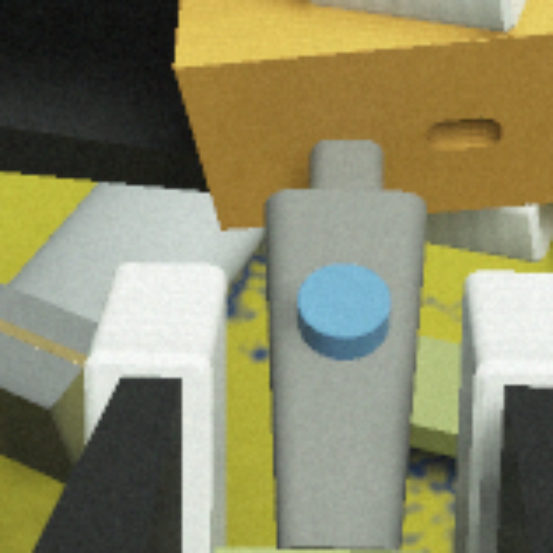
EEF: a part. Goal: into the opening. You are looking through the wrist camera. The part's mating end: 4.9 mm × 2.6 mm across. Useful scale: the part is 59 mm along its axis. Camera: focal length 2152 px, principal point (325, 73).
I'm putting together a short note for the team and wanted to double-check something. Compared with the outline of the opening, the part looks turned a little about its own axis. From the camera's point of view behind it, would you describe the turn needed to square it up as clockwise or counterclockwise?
Counterclockwise

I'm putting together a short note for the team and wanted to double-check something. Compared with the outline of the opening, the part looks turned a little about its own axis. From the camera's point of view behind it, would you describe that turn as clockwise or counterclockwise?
Clockwise

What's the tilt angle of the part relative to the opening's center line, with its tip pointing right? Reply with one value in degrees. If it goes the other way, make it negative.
0

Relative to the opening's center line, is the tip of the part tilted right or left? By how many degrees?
0°

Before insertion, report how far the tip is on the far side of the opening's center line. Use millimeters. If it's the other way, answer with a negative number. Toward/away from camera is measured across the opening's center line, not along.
1.6

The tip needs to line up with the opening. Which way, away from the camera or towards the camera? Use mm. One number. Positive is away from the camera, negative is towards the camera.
-1.6
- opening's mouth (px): (464, 133)
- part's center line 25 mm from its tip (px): (340, 463)
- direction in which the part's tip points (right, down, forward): [0.02, -0.72, 0.70]
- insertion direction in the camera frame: [0.02, -0.72, 0.70]
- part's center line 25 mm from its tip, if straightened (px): (340, 463)
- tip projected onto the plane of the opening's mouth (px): (347, 150)
